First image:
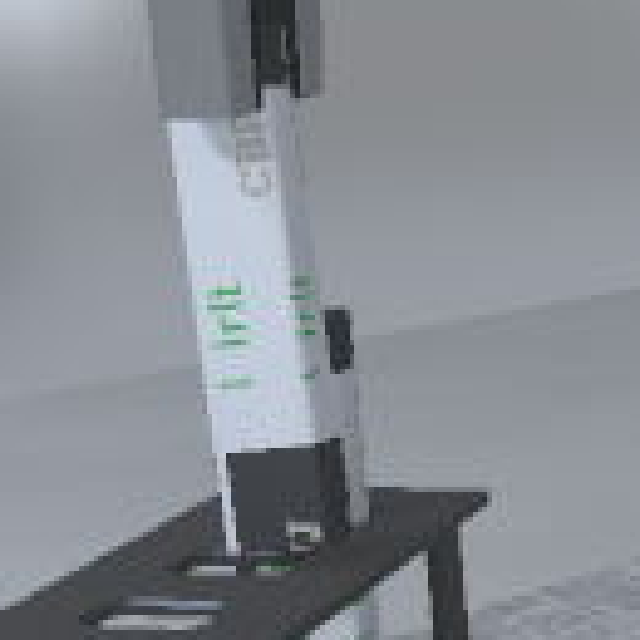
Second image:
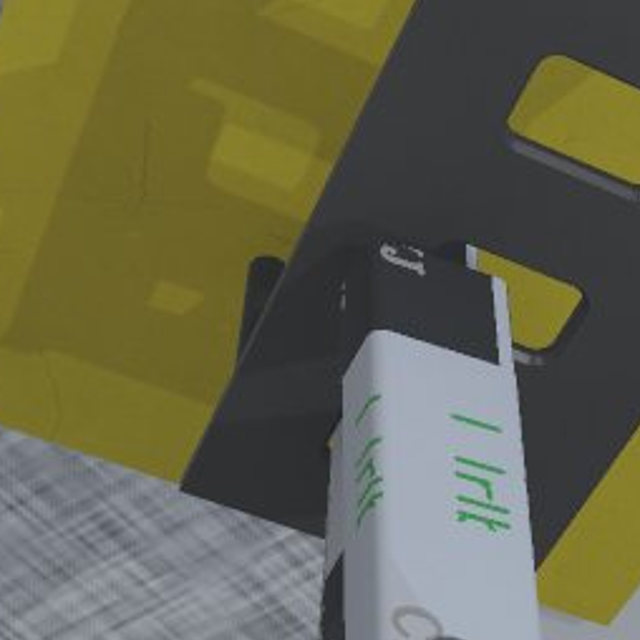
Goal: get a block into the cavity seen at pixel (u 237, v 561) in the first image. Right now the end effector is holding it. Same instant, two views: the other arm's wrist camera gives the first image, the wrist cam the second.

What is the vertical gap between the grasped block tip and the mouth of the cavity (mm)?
2.4 mm

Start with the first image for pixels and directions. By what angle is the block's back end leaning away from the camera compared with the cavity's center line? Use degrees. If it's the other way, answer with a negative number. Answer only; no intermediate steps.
6

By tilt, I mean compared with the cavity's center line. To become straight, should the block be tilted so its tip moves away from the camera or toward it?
It should be tilted so its tip moves away from the camera.

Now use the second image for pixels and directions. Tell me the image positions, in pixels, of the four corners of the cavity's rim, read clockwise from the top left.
(443, 238), (590, 297), (546, 365), (403, 311)

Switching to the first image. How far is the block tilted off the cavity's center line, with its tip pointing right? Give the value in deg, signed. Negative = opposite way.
2

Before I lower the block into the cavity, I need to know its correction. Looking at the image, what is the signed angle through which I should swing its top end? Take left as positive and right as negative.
-2°

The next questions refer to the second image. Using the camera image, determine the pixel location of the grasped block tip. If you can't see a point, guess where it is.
(424, 288)

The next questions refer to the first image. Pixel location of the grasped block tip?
(291, 544)

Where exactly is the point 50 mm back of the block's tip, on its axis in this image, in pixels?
(237, 158)

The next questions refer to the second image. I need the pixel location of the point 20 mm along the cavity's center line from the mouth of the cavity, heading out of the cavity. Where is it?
(500, 433)

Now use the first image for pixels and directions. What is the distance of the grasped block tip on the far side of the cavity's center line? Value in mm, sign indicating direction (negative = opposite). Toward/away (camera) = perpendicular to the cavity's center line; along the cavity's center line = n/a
-4.0

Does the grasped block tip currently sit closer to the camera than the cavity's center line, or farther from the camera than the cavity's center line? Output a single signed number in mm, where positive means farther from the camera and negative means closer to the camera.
-4.0

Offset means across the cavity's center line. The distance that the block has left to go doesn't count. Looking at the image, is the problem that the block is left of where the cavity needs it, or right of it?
It's right of it.

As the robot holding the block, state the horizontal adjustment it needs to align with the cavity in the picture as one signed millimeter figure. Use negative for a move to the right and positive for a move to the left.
+7.1 mm

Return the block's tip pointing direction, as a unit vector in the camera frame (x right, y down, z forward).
[0.14, 0.99, -0.05]

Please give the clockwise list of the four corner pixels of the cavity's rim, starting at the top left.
(164, 570), (200, 549), (310, 552), (277, 573)

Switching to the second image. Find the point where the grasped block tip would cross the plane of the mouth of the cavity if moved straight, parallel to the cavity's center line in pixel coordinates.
(424, 273)

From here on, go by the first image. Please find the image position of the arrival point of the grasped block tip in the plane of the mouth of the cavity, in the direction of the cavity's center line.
(293, 563)

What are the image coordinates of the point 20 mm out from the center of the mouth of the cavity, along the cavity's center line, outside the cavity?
(222, 409)

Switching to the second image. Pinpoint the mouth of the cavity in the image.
(496, 304)

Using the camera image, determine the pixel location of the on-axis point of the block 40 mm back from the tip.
(441, 604)
